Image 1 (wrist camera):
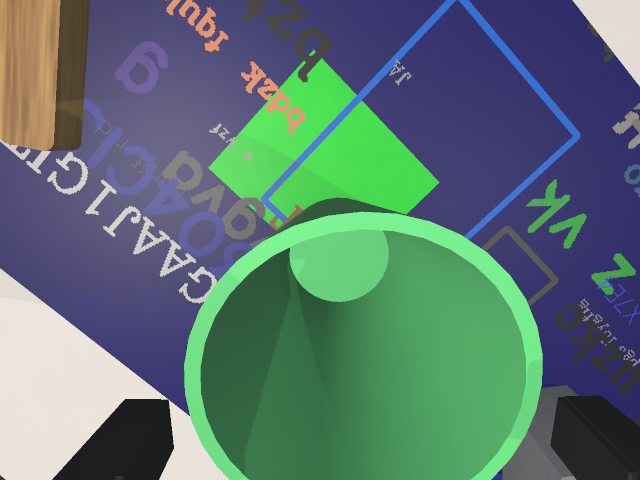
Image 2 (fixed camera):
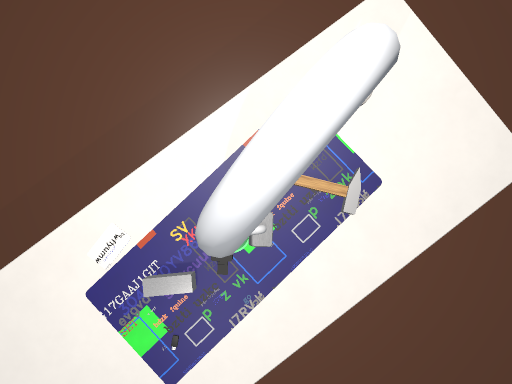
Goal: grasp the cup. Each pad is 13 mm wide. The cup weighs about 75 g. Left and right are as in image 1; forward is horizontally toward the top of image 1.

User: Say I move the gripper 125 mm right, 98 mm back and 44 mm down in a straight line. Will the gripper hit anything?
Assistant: Yes
